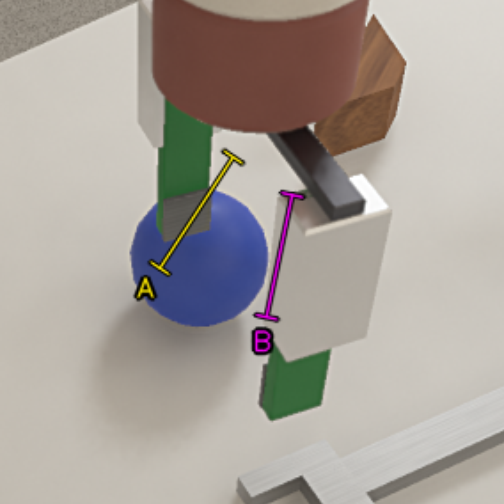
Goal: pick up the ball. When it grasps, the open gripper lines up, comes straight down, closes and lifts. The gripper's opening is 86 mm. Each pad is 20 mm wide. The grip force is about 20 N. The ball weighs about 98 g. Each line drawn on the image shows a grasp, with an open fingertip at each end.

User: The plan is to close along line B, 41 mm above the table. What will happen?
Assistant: A finger catches its edge, and pushes it aside.
